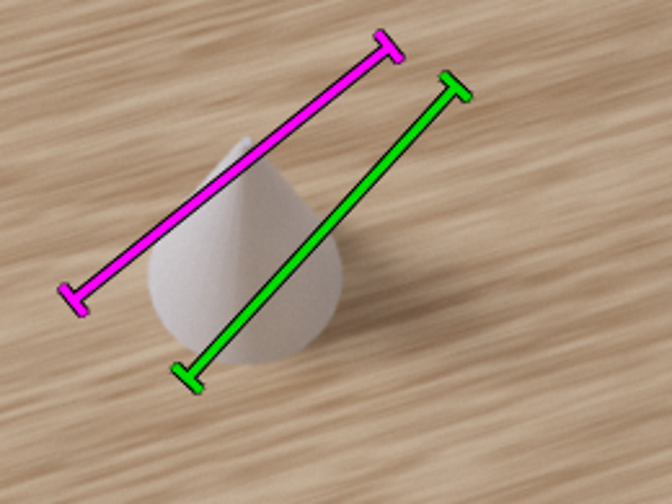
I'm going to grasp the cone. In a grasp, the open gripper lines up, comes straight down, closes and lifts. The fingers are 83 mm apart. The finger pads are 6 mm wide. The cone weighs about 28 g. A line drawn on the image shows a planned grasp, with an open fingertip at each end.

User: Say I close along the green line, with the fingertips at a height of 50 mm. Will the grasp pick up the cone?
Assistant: No
